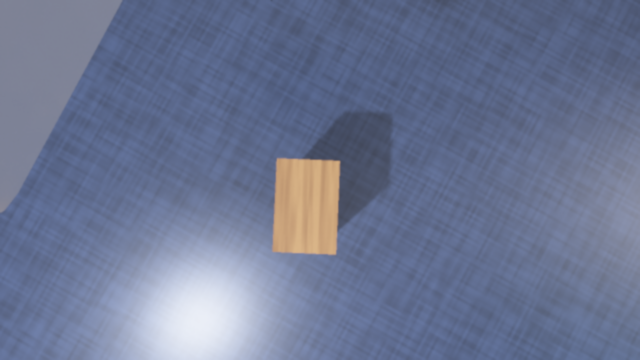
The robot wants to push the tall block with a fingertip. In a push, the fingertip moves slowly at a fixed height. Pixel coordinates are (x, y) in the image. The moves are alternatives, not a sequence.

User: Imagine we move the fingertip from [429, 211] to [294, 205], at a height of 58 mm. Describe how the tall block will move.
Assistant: It starts to tip over.

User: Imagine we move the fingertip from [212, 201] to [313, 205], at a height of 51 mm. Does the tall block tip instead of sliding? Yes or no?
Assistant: Yes
